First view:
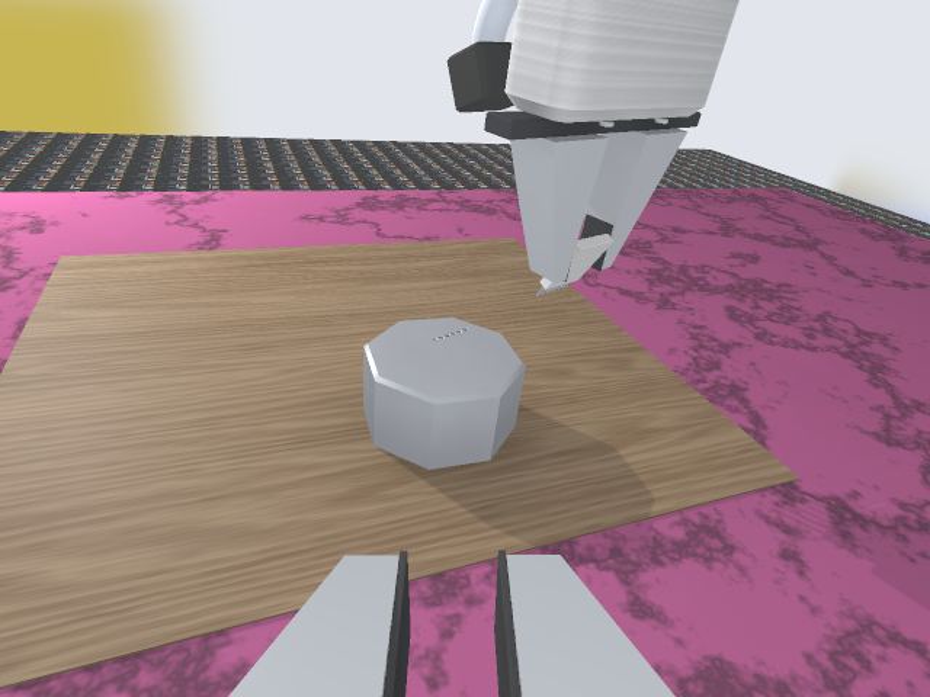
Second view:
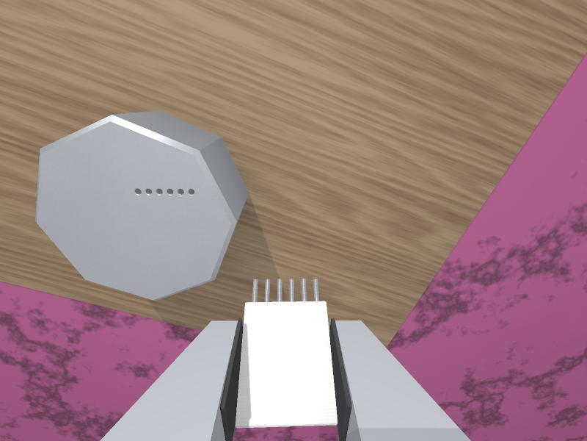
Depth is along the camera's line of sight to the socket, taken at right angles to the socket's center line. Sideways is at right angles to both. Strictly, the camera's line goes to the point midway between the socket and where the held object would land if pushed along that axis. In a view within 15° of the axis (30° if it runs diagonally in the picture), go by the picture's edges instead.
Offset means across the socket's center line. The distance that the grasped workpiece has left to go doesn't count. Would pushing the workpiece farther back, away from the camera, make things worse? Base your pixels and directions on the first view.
Yes
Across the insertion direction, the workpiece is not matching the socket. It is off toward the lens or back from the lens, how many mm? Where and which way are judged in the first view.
Back from the lens, 15.9 mm.
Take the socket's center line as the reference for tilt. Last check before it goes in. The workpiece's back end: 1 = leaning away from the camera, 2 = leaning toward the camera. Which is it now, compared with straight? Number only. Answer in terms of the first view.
2
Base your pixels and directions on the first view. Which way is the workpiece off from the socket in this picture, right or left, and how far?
Right, 42.0 mm
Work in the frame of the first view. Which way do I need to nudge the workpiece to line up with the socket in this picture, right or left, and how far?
Left, 42.0 mm
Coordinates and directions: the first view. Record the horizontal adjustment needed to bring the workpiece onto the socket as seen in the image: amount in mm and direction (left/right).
42.0 mm left
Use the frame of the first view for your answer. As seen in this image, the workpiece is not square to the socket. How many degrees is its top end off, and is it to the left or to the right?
22 degrees, to the right
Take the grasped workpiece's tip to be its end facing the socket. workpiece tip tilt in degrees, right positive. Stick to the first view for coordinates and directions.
-22
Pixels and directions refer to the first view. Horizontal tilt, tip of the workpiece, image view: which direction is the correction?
Right
